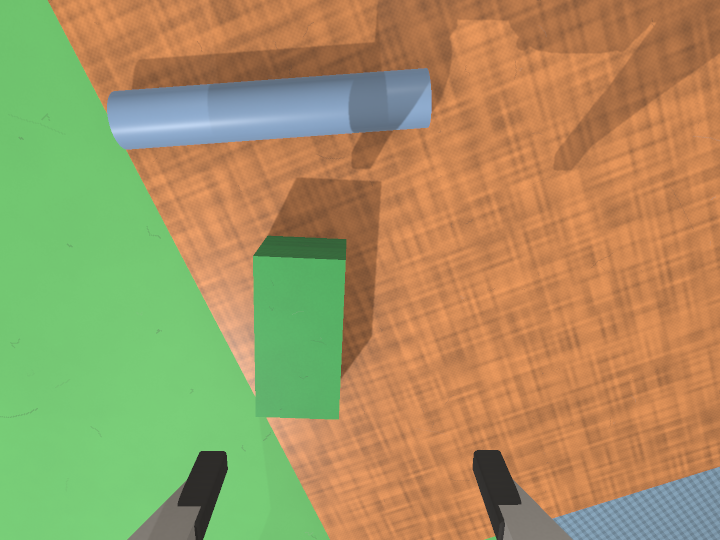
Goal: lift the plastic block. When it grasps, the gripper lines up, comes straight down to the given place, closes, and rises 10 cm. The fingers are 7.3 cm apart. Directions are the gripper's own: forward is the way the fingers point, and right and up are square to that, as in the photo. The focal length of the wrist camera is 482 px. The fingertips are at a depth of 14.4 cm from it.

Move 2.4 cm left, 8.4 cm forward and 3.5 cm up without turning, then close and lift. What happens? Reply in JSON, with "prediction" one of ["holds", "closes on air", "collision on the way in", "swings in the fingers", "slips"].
{"prediction": "holds"}

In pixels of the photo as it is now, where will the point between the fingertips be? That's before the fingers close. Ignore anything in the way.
[296, 263]

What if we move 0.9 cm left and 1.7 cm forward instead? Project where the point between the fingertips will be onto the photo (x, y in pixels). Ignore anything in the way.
[322, 425]

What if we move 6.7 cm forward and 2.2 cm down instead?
[350, 398]

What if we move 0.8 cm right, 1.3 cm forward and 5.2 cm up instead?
[377, 281]

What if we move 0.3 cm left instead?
[342, 460]
